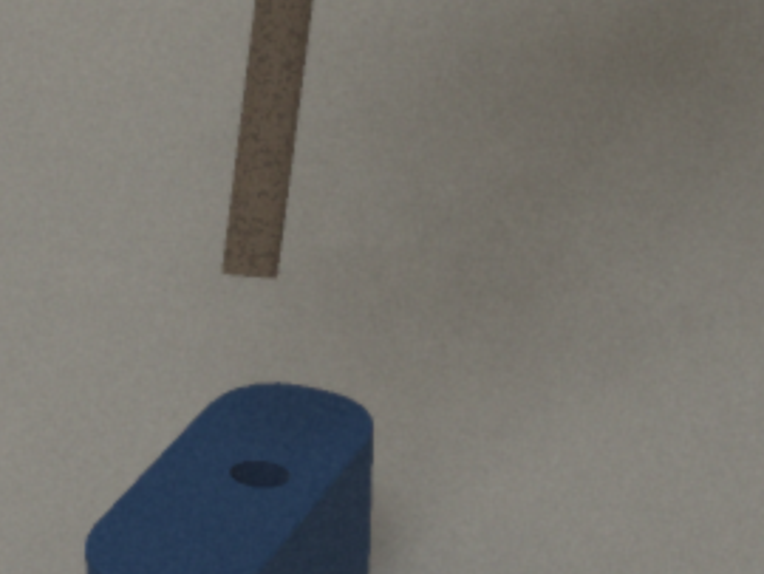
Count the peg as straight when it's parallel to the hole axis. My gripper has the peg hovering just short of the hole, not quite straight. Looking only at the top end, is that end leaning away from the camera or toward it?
Away from the camera.

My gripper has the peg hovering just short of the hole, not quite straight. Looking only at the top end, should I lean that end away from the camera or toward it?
Toward the camera.

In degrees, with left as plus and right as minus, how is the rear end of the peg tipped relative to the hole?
-8°

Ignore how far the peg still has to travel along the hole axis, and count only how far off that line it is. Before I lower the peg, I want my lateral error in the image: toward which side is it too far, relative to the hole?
The left.
